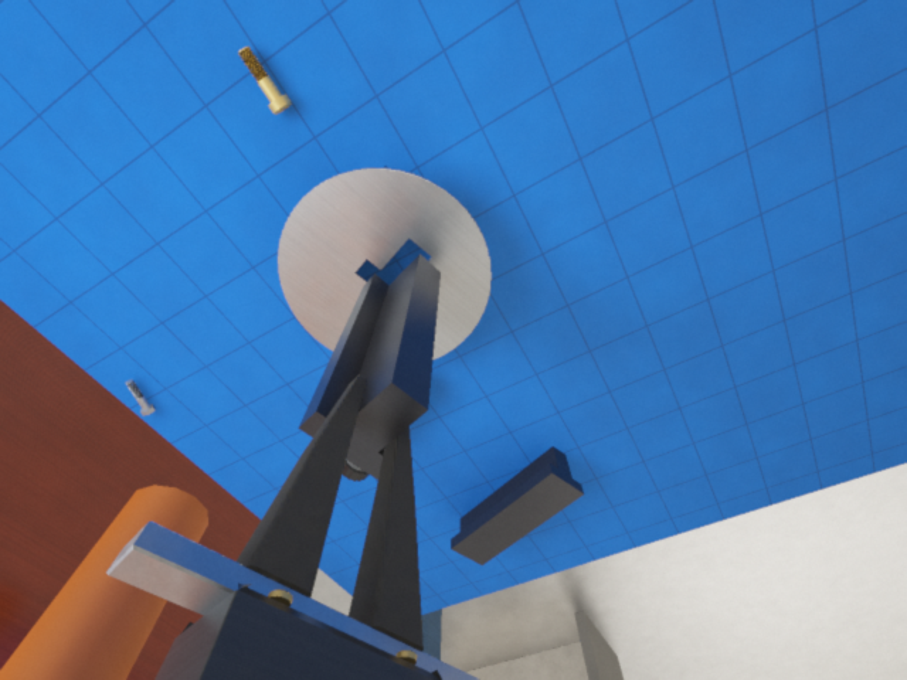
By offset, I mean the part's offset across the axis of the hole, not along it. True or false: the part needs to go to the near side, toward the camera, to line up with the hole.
True
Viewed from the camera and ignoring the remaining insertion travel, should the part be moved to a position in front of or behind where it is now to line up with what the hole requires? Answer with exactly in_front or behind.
in_front
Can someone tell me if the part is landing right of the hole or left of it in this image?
It's landing right of it.
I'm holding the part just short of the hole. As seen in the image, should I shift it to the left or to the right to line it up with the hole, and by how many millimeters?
To the left, 7.3 mm
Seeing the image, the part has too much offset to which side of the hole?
The right
